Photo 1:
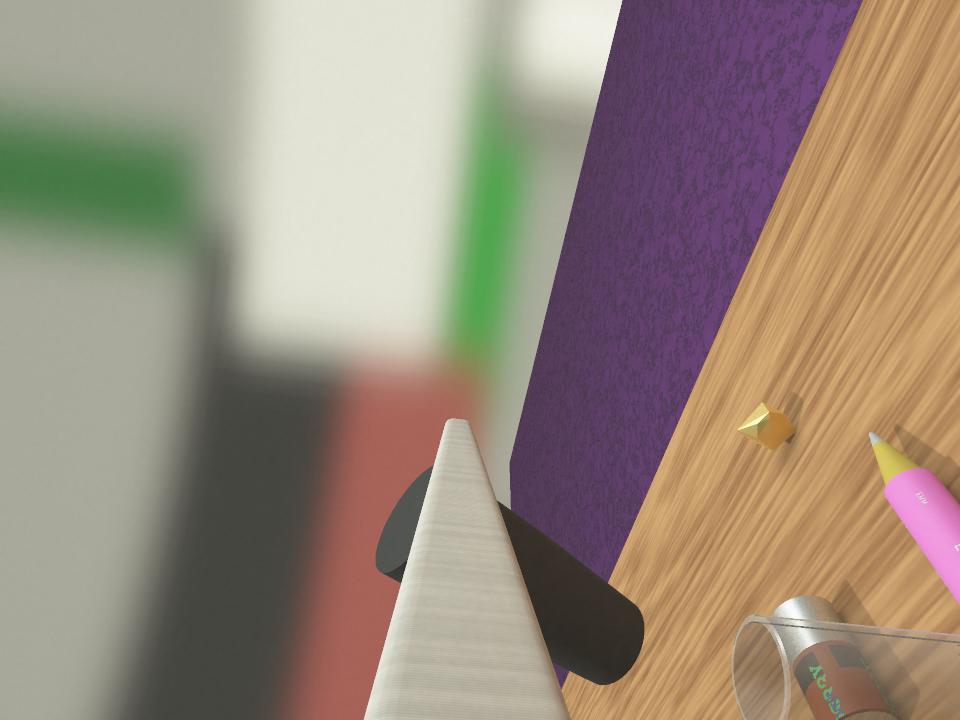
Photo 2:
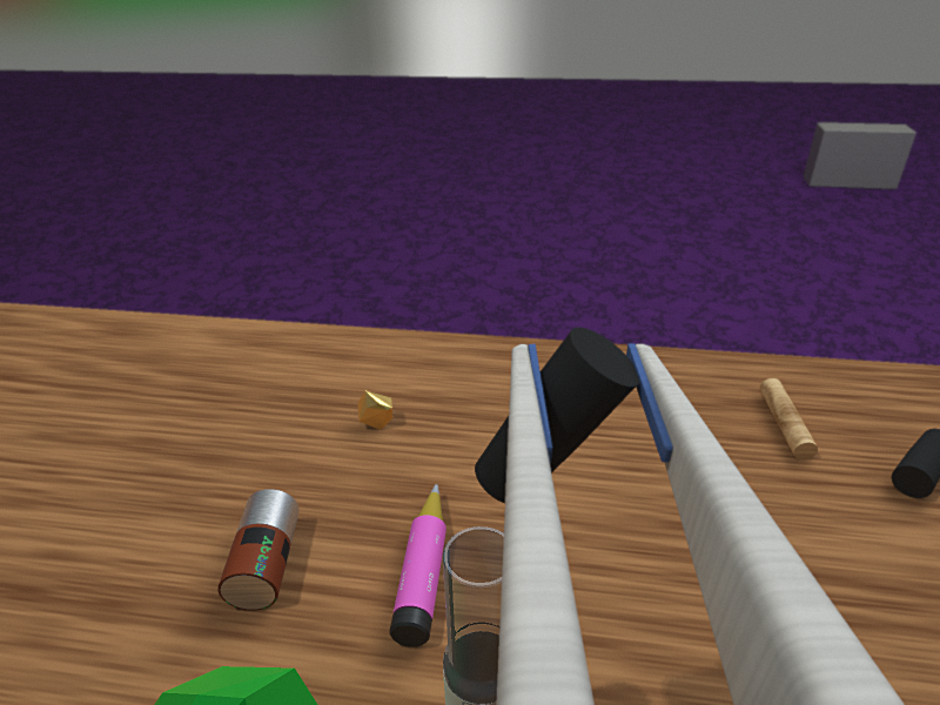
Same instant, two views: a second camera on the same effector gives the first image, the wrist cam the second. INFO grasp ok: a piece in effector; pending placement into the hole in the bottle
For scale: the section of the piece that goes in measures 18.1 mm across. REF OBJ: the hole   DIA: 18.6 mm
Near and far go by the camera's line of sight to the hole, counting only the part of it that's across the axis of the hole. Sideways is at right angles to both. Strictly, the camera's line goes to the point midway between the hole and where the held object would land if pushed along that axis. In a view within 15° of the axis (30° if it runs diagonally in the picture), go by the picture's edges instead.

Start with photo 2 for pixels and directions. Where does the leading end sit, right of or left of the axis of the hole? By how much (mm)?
Right, 5.3 mm
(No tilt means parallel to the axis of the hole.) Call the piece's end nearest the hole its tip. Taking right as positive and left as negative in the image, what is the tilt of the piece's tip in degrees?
-32°
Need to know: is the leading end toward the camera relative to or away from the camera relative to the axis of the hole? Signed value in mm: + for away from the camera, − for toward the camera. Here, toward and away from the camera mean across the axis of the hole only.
0.2
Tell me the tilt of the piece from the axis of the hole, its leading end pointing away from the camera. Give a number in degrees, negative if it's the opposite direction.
-2
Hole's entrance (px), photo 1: (757, 675)
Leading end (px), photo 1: (611, 641)
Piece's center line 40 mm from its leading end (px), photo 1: (434, 529)
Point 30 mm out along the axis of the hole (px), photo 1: (597, 660)
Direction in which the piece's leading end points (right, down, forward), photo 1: [0.77, 0.57, 0.30]
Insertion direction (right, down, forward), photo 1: [0.99, 0.12, 0.07]
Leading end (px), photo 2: (500, 480)
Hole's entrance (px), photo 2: (480, 554)
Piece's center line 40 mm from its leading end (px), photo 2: (593, 369)
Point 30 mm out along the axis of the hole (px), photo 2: (479, 476)
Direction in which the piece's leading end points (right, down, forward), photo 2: [-0.51, 0.72, 0.47]
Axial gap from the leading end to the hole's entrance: 28.6 mm
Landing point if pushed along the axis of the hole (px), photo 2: (499, 554)
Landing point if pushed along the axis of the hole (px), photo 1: (766, 655)
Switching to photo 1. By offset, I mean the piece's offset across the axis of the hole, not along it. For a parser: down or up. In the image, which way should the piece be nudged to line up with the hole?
down
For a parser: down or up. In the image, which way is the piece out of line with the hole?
up
